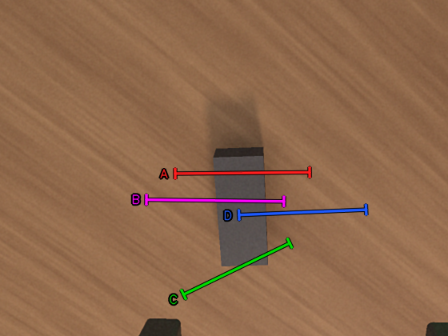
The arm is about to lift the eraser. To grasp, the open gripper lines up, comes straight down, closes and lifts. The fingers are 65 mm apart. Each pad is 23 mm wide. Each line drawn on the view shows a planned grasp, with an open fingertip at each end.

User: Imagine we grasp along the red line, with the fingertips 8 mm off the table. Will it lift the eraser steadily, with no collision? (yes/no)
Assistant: yes
